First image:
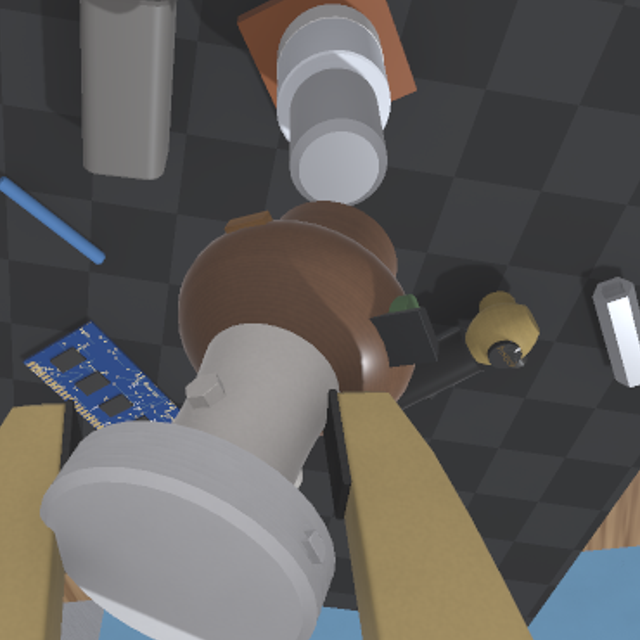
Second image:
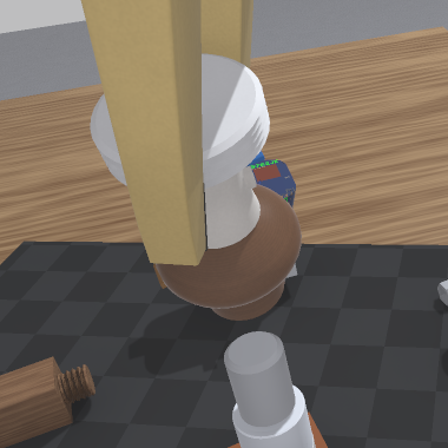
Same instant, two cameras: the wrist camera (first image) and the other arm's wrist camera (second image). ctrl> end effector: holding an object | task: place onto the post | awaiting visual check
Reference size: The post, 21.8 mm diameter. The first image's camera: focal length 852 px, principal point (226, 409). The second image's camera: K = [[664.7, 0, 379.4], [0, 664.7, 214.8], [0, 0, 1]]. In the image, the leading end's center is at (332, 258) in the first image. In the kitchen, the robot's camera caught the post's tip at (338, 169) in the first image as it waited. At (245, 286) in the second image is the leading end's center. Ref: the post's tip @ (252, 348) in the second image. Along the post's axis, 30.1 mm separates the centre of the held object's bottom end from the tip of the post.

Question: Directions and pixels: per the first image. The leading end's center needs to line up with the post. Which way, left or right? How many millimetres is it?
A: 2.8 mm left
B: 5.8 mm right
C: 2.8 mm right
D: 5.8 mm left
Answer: C
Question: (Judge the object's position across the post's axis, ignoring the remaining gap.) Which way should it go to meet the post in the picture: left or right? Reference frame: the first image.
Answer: Right
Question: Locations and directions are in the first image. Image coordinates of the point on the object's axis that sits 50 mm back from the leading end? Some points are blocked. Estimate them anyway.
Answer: (246, 428)
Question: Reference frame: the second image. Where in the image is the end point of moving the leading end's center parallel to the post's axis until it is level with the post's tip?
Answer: (262, 351)
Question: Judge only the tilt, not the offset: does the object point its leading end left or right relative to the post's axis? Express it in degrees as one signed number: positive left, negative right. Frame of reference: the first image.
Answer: -18.1
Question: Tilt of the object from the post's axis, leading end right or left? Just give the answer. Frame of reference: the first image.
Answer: right
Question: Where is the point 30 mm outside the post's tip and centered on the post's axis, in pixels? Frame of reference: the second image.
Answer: (235, 283)
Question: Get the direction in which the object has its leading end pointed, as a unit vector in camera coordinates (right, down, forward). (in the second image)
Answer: [0.05, 0.63, 0.77]
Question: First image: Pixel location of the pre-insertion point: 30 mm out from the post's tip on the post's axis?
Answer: (345, 242)
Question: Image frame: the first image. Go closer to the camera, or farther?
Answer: Closer.
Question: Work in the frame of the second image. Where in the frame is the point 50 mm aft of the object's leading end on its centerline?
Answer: (208, 187)
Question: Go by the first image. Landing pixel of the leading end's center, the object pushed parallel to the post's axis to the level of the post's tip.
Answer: (327, 184)
